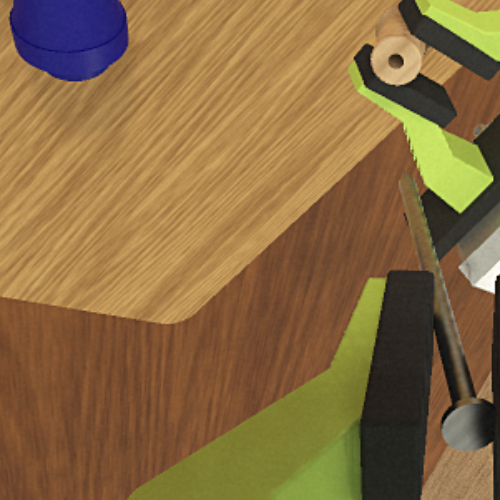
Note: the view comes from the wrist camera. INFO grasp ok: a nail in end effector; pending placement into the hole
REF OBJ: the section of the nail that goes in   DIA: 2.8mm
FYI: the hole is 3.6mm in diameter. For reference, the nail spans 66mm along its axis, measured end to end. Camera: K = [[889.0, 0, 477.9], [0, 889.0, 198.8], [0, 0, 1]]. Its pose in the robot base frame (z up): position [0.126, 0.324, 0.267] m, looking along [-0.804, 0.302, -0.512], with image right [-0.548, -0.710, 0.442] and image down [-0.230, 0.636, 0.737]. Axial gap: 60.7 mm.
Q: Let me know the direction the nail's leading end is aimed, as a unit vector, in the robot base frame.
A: [-0.52, 0.13, -0.84]

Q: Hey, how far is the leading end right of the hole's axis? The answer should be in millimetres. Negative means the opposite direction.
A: 6.9

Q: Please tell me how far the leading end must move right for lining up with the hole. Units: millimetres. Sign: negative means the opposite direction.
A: -6.9

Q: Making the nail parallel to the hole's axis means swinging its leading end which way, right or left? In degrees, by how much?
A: Right, 10 deg

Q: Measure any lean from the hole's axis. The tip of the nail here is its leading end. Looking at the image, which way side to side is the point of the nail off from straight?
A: Left

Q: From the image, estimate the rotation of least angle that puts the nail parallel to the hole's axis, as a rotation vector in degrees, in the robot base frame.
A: [-6, 7, 5]

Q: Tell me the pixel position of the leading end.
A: (404, 173)

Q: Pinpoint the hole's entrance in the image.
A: (395, 61)

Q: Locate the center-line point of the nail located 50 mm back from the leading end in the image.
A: (448, 339)

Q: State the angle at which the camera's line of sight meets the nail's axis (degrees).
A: 24 deg

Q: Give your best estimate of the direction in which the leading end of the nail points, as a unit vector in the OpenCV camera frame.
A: [-0.18, -0.42, 0.89]

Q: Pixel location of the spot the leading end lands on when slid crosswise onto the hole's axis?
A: (364, 164)

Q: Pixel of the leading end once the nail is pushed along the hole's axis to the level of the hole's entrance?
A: (425, 67)
